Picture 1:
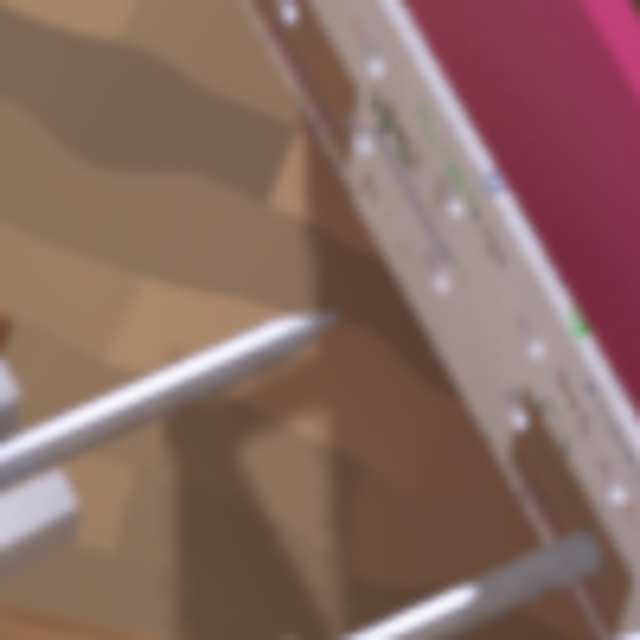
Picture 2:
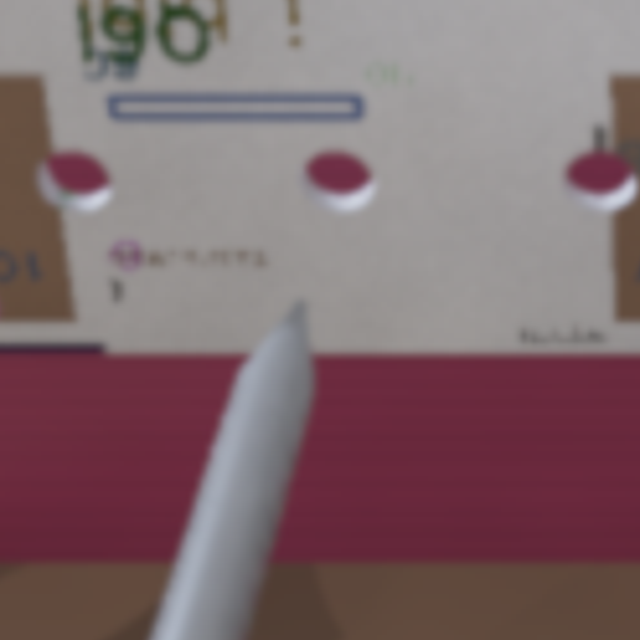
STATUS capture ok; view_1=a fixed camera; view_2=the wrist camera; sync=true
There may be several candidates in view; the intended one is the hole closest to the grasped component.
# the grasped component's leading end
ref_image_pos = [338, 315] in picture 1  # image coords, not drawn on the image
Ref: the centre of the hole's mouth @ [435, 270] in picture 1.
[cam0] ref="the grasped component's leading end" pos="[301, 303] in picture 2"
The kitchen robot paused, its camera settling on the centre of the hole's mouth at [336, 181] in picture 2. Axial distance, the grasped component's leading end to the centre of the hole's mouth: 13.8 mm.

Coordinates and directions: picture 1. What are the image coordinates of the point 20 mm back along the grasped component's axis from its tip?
[195, 379]
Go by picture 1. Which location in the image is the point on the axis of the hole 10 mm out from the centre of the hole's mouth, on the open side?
[365, 302]
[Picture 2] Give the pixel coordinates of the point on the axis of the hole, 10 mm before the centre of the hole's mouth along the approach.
[311, 266]
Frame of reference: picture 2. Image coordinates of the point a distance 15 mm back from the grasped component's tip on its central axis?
[251, 467]
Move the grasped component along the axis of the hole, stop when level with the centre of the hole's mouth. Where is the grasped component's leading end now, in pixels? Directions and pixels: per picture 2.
[337, 182]
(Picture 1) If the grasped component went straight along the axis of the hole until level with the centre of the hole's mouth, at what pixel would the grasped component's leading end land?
[435, 271]
